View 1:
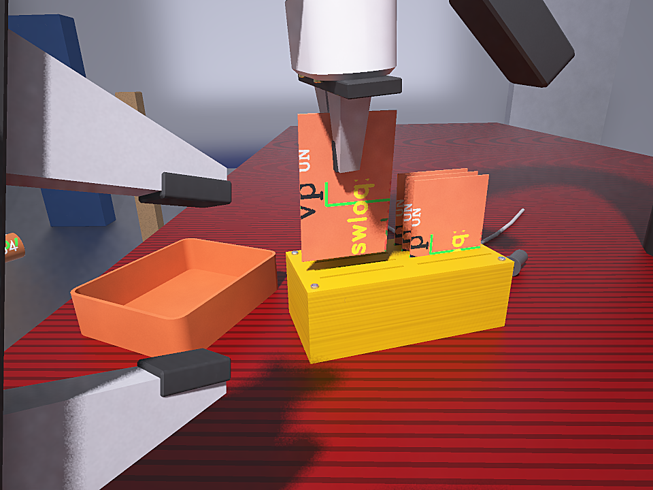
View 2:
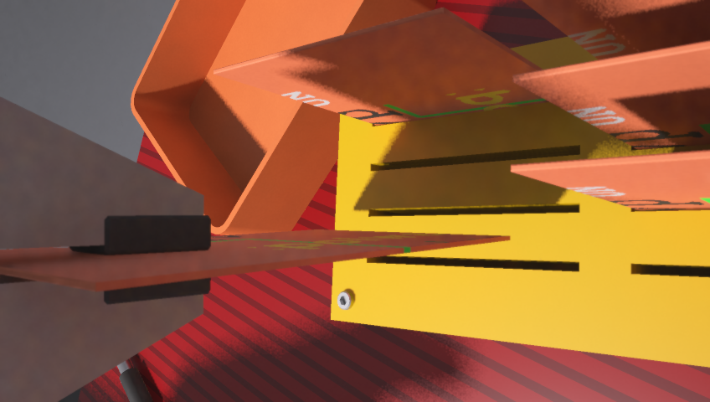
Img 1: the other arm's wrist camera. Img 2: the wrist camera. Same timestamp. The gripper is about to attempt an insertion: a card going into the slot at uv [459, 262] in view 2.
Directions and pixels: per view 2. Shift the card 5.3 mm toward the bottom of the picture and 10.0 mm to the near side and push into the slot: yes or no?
No. Swing the card's back end 6.5° toward the top of the picture, pivoting on its tip. Then make that move, and push it straight in.
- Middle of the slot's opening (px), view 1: [362, 271]
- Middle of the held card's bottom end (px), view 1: [344, 256]
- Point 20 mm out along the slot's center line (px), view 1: [363, 241]
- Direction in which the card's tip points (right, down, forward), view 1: [0.00, 0.89, 0.46]
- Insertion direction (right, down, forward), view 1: [0.02, 0.93, 0.36]
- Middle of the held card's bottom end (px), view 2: [402, 234]
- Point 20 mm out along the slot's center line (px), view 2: [409, 259]
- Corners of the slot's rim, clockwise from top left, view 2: [368, 254], [577, 261], [577, 271], [367, 262]
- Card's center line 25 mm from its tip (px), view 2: [327, 240]
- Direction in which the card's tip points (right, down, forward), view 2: [0.66, -0.01, 0.76]
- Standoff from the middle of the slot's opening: 9.3 mm
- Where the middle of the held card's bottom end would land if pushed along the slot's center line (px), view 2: [425, 236]
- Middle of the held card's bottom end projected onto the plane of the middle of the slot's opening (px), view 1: [344, 270]

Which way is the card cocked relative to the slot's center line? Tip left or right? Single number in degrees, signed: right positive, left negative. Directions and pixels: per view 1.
-1.6

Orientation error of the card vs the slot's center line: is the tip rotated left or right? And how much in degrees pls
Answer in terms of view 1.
1.6° left
